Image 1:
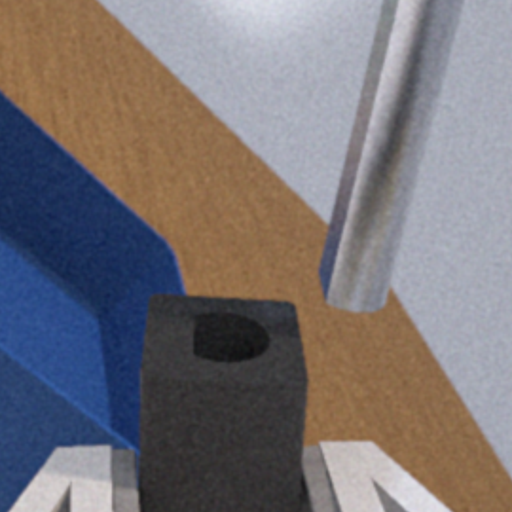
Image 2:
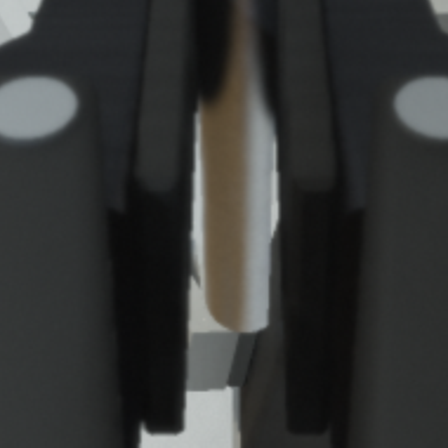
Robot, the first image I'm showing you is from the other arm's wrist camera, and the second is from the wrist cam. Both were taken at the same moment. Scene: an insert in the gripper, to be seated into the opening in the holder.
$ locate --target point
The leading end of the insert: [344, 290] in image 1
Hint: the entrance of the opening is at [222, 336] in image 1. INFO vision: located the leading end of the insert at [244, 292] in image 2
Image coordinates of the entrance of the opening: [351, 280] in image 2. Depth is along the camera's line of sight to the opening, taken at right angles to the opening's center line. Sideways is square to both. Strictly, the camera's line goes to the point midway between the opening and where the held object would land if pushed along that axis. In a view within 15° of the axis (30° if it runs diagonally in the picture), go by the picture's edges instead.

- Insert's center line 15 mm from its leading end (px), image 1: [383, 134]
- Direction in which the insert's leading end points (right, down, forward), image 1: [-0.15, 0.95, 0.28]
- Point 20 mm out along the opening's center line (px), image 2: [399, 162]
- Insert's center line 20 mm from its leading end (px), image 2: [245, 171]
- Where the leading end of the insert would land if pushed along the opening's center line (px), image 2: [239, 309]
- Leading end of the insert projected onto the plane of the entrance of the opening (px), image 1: [341, 322]
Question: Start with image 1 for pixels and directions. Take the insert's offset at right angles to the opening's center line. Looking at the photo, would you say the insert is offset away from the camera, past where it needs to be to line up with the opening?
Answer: Yes
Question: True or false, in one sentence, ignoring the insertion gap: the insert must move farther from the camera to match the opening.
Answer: False, it must not move farther from the camera.
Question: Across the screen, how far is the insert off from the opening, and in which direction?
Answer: 10.3 mm to the right
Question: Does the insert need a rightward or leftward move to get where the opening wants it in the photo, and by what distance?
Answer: Leftward, 10.3 mm
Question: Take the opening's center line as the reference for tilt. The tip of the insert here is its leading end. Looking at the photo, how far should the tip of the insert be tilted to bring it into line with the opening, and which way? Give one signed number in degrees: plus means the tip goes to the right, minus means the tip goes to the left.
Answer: 8°
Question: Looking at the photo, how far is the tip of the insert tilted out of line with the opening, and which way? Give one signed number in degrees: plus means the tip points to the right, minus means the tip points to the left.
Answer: -8°
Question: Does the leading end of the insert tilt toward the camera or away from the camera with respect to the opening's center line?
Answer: Toward
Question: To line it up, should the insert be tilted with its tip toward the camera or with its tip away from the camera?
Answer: Tilt it 2° with its tip away from the camera.
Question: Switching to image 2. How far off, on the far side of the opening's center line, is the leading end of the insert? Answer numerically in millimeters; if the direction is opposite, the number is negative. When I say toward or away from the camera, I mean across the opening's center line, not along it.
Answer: -7.1
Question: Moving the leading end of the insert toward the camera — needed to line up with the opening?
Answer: No
